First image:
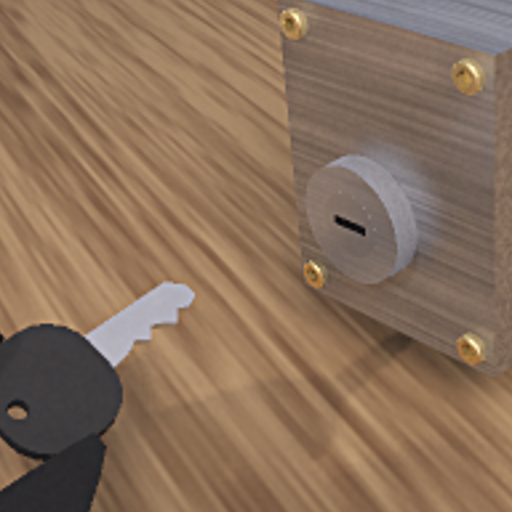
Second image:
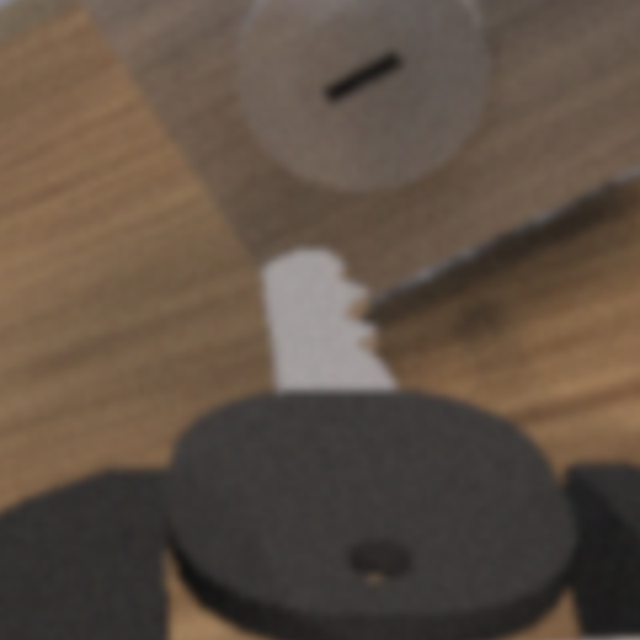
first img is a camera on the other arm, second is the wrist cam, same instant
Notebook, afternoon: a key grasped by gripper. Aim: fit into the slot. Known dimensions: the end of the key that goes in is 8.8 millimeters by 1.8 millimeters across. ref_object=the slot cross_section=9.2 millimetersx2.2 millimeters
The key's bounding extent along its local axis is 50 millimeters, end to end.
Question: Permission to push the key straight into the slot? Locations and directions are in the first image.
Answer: Not yet. Swing the key's back end 5° toward the top of the picture and 4° further from the camera, pivoting on its leading end. Turn it 32° anticlockwise, as seen from its back end. Move the key 4 mm toward the bottom of the picture and 5 mm nearer to the camera. Then guide it straight in.
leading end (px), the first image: (189, 292)
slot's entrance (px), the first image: (349, 225)
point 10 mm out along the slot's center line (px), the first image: (315, 244)
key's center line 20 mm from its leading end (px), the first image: (115, 343)
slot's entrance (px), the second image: (362, 77)
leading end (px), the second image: (311, 260)
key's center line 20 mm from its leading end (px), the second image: (335, 374)
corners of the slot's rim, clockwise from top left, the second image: (320, 89), (395, 49), (404, 65), (330, 105)
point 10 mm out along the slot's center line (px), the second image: (364, 111)
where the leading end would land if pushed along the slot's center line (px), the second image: (315, 101)
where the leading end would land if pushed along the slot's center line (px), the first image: (330, 216)
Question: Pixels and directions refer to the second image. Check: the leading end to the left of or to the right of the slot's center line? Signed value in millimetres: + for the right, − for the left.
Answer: -5
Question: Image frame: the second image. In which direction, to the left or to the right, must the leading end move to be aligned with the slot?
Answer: right
